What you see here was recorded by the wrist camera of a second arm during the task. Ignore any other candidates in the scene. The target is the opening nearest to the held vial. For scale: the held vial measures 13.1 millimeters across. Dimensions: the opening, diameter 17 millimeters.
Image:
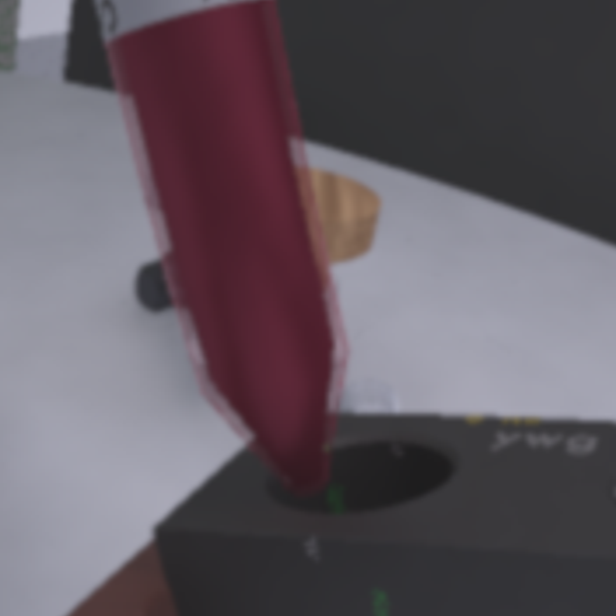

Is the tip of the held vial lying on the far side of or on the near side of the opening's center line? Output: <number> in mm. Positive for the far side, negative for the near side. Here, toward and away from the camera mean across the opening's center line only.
-3.1
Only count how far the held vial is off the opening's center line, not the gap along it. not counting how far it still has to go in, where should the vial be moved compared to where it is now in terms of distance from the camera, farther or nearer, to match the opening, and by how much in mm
farther, 3.1 mm
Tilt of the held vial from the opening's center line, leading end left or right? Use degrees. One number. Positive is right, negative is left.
7
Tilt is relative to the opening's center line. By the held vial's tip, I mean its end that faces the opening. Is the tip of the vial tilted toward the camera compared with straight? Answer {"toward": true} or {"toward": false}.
{"toward": false}
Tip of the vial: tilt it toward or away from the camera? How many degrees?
Toward, 2°
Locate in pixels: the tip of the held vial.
[308, 487]
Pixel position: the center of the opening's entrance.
[362, 468]
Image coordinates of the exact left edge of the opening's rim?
[272, 483]
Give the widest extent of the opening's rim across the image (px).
180 px
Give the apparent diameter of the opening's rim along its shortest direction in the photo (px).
71 px
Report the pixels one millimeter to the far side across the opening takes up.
4.2
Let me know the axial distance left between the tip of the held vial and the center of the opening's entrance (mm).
0.3 mm
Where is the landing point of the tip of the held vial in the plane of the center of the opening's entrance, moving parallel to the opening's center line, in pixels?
[309, 491]
